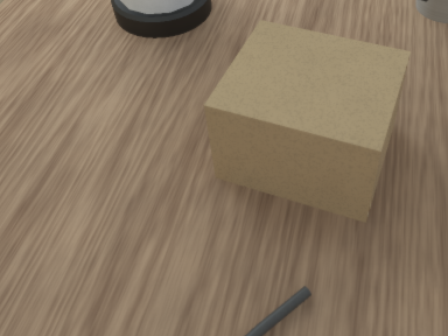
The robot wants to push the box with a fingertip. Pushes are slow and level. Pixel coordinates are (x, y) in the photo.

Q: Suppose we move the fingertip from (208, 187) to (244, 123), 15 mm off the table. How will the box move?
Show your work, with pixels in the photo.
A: In the photo, it goes mostly up.
The center of mass is at (310, 116). Projected to the push's height, it's at (309, 135).
The push's line passes left of the center of mass.
Pushing up, left of the center of mass, turns it clockwise.
Answer: It slides, and turns clockwise by about 30° (seen from above).
